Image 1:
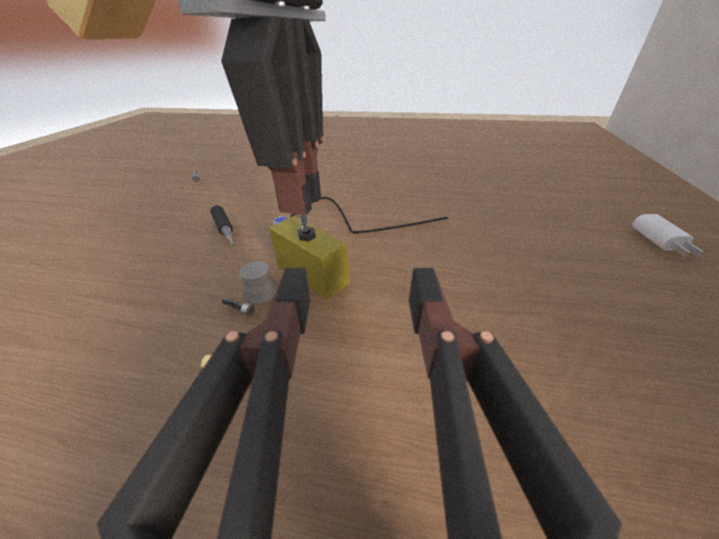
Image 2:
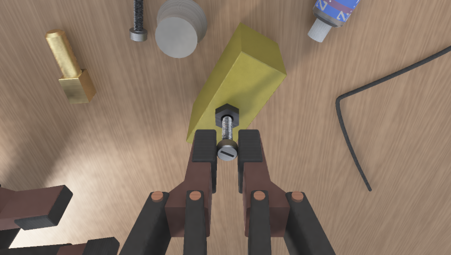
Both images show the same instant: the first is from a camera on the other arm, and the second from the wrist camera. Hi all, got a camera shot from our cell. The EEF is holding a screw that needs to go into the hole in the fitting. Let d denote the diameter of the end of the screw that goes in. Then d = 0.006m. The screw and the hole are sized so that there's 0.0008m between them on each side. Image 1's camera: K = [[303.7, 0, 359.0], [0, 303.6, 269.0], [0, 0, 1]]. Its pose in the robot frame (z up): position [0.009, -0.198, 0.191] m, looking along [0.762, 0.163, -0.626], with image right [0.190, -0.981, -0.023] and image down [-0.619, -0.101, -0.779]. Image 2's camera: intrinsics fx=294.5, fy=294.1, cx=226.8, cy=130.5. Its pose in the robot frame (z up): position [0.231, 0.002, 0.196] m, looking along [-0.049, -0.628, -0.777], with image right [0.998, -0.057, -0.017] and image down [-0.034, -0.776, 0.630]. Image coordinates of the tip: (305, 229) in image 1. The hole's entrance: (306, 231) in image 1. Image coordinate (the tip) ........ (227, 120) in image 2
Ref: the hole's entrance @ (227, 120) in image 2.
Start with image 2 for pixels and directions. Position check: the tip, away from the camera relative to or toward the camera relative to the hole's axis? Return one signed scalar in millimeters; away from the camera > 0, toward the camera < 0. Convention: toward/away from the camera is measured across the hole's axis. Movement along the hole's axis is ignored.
-1.0
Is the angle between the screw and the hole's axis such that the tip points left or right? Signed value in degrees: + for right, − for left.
-1.0
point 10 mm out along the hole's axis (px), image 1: (304, 221)
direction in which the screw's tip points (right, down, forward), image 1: [0.02, 0.79, 0.61]
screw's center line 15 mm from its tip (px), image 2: (227, 135)
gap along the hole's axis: 1.3 mm
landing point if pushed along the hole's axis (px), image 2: (227, 118)
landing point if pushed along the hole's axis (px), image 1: (305, 230)
